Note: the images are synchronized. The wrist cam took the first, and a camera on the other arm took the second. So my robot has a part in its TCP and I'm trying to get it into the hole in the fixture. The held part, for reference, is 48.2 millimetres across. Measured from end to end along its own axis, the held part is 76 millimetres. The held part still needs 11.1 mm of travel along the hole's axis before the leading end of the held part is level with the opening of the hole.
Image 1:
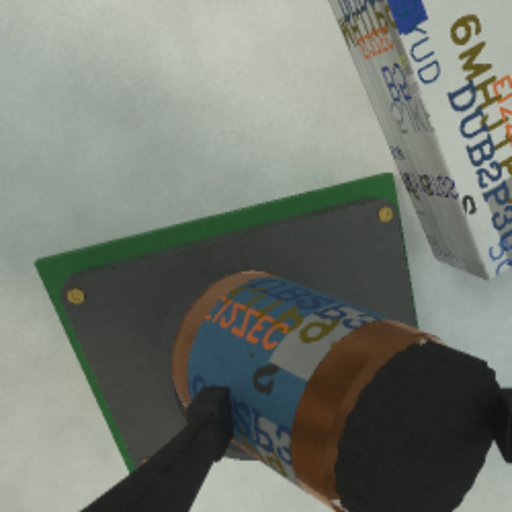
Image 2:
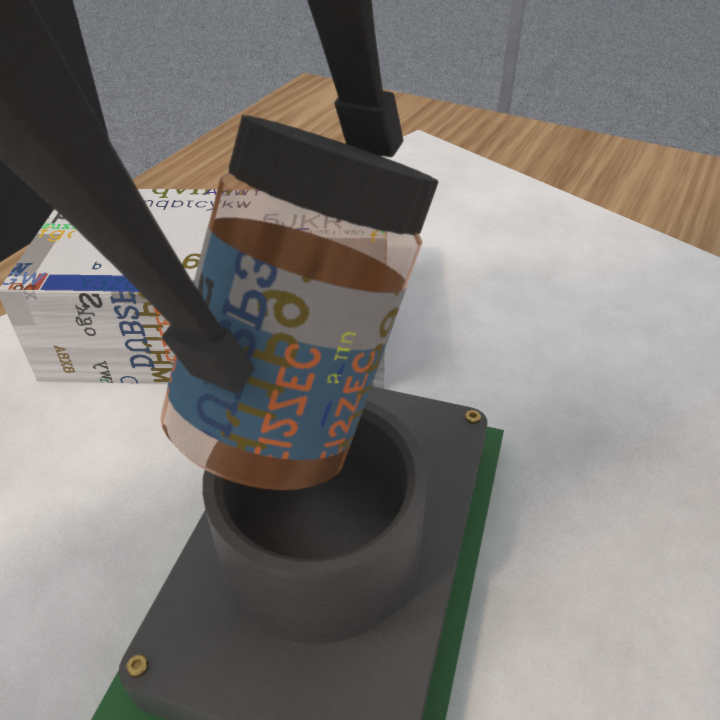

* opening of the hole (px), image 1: (258, 379)
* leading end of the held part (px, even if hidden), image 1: (241, 349)
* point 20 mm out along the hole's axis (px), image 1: (268, 402)
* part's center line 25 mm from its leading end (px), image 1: (295, 377)
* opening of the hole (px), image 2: (315, 472)
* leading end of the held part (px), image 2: (253, 439)
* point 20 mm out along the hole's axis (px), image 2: (311, 421)
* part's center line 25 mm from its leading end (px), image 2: (279, 352)
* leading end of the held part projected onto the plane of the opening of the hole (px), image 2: (257, 466)
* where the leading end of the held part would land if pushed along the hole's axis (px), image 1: (236, 338)

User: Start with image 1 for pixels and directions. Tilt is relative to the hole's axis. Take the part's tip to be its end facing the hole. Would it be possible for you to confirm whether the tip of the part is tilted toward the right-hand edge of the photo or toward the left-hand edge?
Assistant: It is tilted toward the left-hand edge.

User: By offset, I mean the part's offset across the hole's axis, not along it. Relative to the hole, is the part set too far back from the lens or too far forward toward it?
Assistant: Too far forward toward the lens, 15.6 mm.

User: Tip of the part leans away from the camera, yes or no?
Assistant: No

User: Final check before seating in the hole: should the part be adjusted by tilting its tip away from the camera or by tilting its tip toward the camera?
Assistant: It should be adjusted by tilting its tip 15° away from the camera.

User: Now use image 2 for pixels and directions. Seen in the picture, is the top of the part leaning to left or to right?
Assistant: right

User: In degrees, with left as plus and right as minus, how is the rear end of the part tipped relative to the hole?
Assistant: -22°
